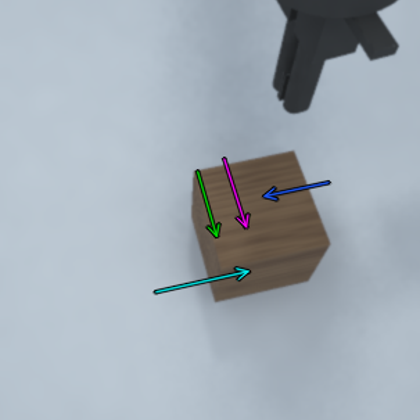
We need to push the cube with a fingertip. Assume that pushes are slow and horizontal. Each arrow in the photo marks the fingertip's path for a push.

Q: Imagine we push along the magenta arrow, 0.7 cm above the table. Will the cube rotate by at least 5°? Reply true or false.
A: false
